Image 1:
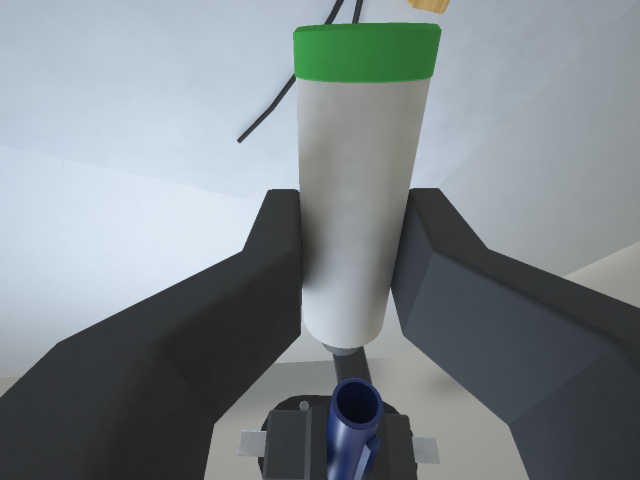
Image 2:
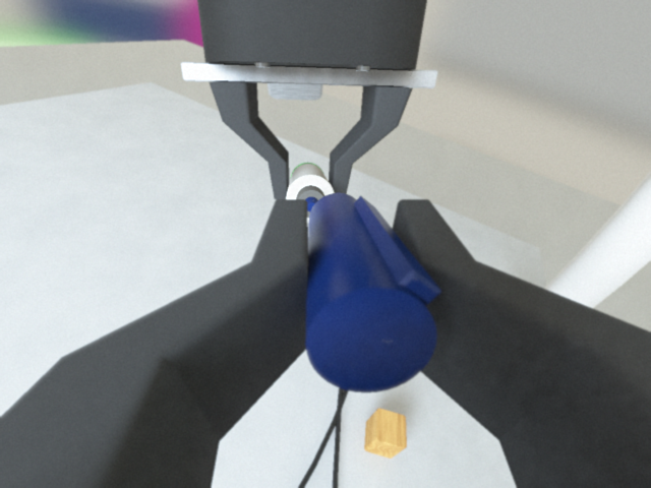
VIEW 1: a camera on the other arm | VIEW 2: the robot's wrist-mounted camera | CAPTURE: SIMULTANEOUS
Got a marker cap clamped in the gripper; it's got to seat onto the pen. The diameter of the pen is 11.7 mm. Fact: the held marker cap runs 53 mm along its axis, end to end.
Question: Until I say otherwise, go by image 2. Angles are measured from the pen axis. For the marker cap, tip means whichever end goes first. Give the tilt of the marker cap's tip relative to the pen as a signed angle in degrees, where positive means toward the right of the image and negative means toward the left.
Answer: +2°
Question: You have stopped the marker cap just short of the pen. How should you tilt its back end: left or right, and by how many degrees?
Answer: Right, 2°
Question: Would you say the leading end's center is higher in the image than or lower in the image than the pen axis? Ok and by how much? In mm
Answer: 1 mm higher
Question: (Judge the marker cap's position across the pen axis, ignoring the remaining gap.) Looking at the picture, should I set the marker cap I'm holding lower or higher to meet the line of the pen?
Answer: lower
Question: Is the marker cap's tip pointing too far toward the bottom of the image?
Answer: No
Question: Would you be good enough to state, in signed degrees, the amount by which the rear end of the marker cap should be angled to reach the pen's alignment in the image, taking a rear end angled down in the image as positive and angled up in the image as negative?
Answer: -2°
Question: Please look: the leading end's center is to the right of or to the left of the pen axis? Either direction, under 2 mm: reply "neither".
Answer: right
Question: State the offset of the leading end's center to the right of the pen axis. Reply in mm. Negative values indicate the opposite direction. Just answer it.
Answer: 6
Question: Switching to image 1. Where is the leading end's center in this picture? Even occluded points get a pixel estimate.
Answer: (357, 401)
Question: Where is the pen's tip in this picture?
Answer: (340, 350)
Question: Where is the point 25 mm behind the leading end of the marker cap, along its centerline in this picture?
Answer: (349, 436)
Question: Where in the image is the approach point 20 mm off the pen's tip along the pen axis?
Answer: (337, 391)
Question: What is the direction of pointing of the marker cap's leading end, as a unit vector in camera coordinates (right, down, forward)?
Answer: [0.02, -0.80, -0.59]
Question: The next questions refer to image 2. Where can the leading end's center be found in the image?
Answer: (337, 220)
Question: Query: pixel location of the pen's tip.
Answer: (311, 207)
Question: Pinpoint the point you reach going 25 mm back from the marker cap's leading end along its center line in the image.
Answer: (346, 255)
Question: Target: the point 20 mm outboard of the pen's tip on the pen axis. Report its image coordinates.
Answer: (314, 222)
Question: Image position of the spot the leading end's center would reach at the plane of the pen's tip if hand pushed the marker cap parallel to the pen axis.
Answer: (329, 203)
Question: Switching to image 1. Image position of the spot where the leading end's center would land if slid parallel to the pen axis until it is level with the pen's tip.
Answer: (364, 355)
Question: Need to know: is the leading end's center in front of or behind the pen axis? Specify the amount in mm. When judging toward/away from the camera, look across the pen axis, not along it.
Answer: 0 mm
